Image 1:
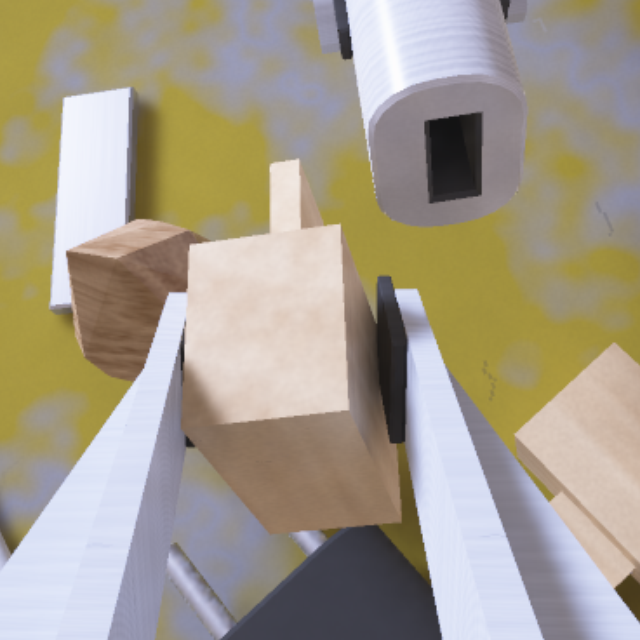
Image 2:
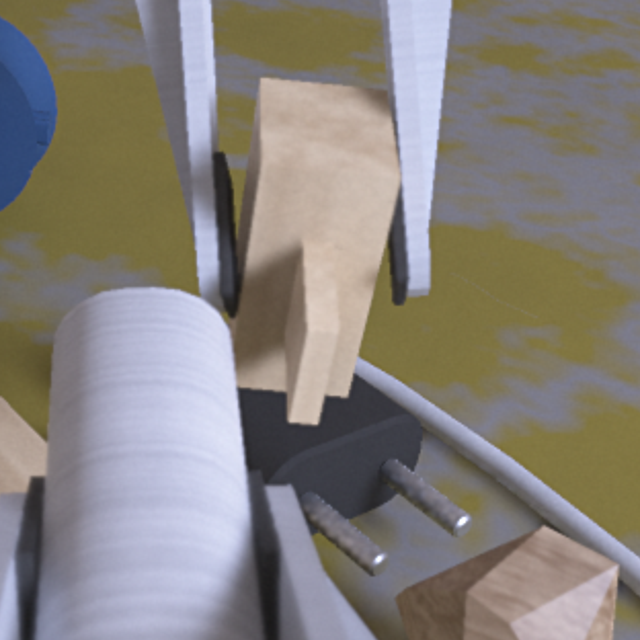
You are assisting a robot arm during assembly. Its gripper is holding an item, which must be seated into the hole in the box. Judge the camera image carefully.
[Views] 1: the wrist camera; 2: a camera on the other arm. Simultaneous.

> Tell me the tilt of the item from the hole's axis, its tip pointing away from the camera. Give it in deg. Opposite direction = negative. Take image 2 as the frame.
1
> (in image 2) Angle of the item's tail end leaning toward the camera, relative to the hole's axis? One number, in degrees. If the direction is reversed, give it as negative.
1
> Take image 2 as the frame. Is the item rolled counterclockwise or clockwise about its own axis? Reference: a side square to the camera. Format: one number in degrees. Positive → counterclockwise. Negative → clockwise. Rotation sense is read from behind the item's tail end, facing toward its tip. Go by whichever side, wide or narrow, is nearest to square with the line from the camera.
12
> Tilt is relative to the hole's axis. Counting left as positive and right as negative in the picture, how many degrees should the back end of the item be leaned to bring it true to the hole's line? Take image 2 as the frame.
4°
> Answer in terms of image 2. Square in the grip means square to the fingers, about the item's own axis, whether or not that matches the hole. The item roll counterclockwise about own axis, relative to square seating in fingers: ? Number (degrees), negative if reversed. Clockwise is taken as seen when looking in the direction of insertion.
13
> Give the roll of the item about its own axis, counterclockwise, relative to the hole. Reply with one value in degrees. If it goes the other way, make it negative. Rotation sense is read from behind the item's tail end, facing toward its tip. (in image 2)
5
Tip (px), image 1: (298,193)
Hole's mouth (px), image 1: (454,160)
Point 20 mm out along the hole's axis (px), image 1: (482,293)
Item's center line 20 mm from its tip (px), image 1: (301,330)
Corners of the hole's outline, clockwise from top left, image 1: (429,123), (476,116), (476,193), (433,200)
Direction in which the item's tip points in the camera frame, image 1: [-0.03, -0.84, 0.54]
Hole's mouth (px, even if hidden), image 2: (138,397)
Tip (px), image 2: (312,379)
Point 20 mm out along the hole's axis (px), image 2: (136,296)
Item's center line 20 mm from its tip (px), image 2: (307,277)
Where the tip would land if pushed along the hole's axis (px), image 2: (314,389)
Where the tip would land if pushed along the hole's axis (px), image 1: (297,182)
